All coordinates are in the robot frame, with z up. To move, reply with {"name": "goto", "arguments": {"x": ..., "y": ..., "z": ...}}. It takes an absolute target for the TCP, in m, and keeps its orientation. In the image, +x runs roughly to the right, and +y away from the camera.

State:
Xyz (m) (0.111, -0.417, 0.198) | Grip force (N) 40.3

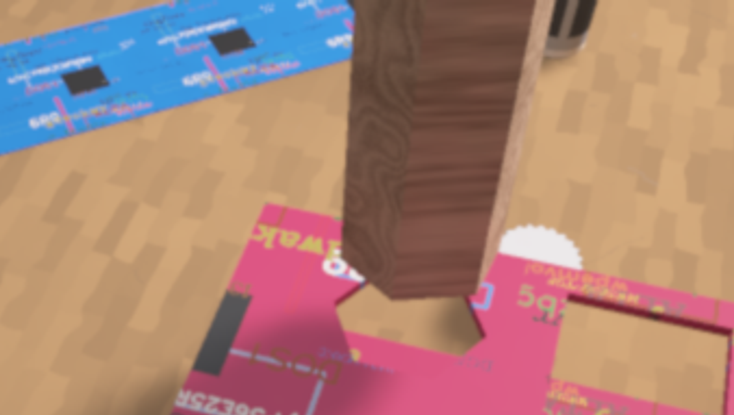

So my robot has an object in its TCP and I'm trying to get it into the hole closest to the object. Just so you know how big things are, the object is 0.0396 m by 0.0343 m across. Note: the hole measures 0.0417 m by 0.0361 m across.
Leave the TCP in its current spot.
{"name": "goto", "arguments": {"x": 0.111, "y": -0.417, "z": 0.198}}
